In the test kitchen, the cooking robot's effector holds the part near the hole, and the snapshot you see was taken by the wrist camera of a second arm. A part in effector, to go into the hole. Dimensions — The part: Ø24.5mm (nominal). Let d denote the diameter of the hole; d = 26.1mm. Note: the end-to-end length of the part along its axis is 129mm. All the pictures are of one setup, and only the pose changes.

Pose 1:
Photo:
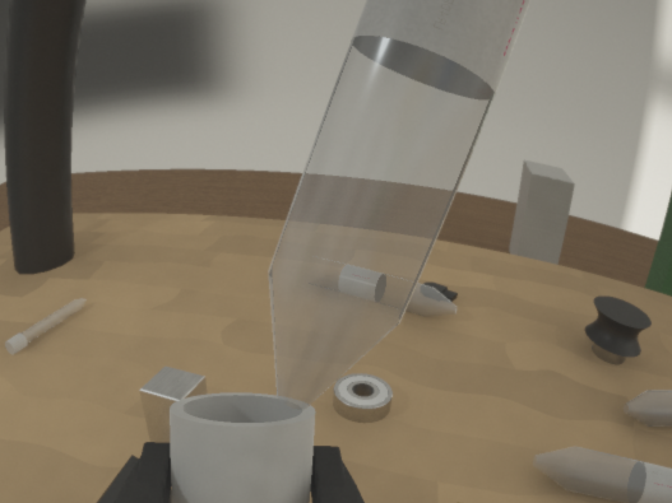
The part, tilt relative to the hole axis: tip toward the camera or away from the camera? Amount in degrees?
Away, 14°

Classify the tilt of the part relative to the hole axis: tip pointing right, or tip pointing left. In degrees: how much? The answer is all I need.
Left, 17°

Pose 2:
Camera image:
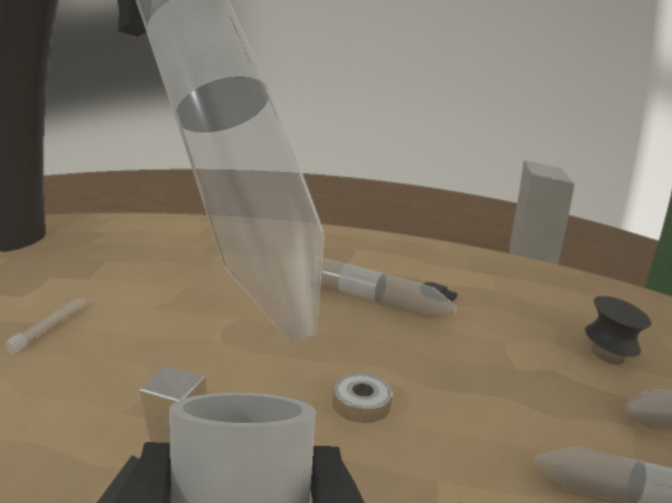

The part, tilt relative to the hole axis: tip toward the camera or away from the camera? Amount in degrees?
Toward, 15°

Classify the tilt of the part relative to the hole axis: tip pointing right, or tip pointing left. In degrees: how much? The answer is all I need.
Right, 19°

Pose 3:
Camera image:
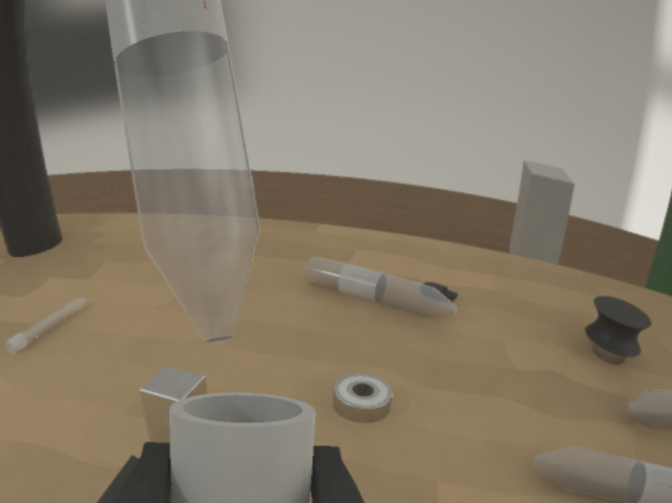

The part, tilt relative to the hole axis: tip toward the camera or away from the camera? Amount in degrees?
Away, 1°

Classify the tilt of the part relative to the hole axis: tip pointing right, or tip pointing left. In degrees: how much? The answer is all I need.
Right, 10°

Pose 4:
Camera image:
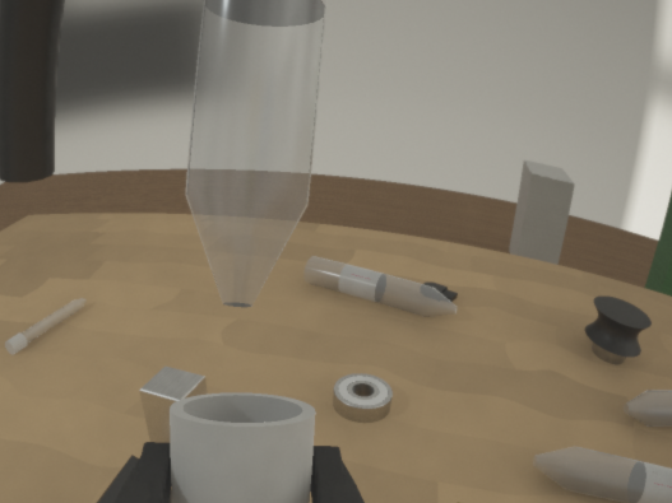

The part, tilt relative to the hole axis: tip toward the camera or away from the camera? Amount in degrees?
Away, 6°

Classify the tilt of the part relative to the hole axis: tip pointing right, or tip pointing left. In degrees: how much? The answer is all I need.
Left, 4°

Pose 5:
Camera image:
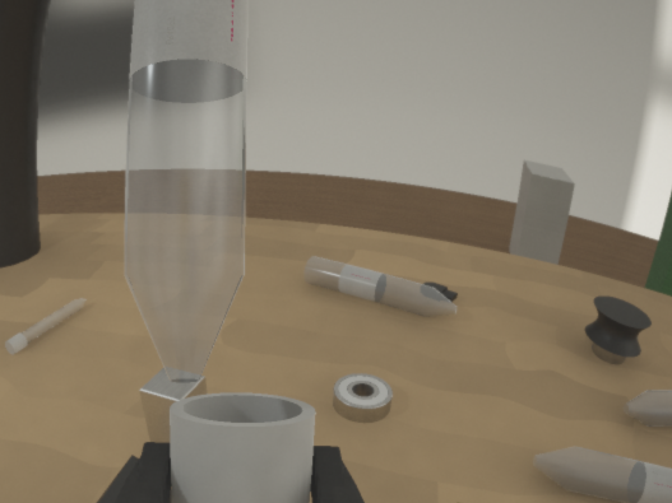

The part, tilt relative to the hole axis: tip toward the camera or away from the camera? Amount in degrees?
Toward, 3°

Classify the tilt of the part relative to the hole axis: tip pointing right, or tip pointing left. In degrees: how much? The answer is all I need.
0°

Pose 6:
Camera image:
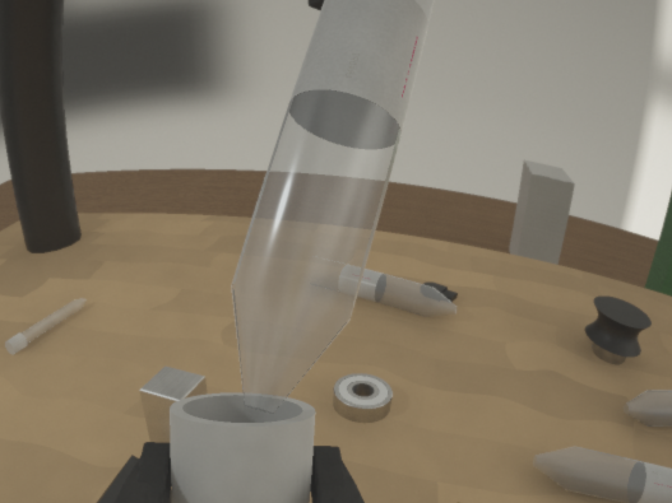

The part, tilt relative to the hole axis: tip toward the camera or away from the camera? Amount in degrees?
Toward, 10°

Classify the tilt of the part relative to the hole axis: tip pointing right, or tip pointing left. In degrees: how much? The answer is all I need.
Left, 15°
